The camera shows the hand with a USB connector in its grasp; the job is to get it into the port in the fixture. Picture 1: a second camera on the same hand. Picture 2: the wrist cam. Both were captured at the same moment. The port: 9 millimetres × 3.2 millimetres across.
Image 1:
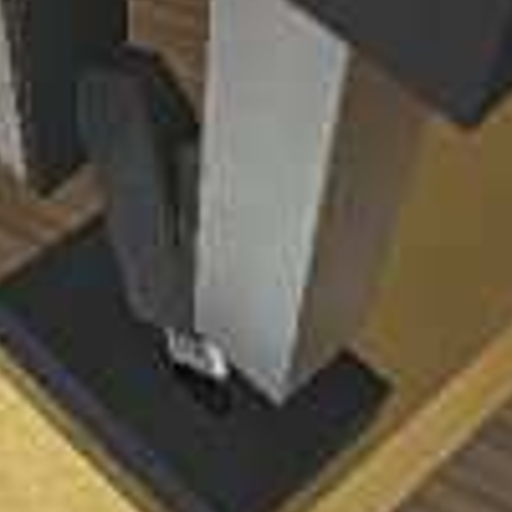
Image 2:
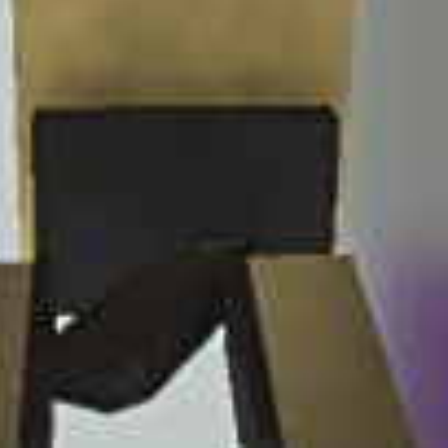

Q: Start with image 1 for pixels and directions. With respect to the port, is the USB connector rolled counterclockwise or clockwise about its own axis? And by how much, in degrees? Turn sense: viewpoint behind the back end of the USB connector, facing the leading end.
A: 1 deg counterclockwise

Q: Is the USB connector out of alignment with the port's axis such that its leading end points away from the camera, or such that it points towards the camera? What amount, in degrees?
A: 14 deg towards

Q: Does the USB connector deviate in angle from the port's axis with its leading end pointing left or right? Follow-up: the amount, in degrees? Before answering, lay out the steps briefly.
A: Leading end at [201, 362]
30 mm back along its center line: [141, 137]
If it were straight, that would be at [247, 197]
The difference has a component of 121.5 px left
At about 9.99 px/mm, that's 121.5 / 9.99 = 12.2 mm
Its back end leans asin(12.2 / 30) = 24° that way, so its leading end points right
Answer: 24 deg right
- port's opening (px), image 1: [201, 386]
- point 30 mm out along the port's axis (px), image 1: [247, 228]
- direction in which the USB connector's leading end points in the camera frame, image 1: [0.22, 0.83, 0.51]
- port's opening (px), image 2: [225, 245]
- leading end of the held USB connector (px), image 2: [220, 256]
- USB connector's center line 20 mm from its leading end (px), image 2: [156, 316]
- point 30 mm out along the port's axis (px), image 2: [250, 346]
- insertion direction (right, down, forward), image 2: [0.05, -0.31, 0.95]
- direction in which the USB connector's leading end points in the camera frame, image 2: [0.51, -0.29, 0.81]
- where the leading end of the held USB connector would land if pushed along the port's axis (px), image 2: [218, 245]
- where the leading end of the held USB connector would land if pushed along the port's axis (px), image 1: [196, 380]

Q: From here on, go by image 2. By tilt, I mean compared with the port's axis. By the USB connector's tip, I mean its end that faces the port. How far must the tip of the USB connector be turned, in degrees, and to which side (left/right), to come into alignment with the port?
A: 27 degrees, left
